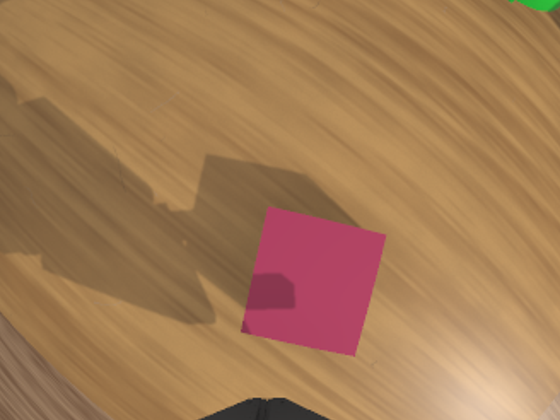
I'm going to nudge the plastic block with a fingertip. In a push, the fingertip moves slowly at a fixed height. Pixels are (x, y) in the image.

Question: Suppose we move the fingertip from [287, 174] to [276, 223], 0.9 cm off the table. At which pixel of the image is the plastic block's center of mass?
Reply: [310, 278]

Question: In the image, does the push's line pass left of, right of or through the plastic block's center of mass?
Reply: Left of it

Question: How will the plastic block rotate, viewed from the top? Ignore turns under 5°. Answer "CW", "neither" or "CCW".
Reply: CCW
